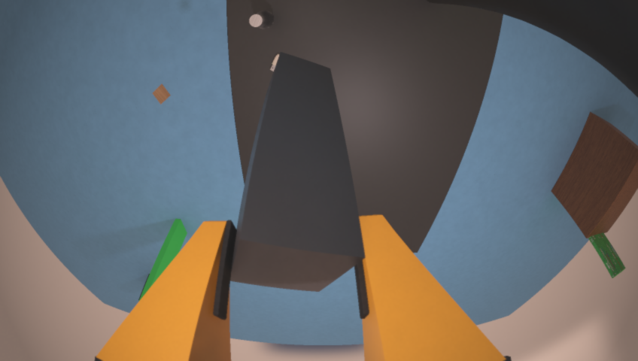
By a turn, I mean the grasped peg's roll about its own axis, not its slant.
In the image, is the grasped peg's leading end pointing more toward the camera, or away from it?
Away
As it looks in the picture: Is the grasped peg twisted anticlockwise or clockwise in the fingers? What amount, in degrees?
23° clockwise
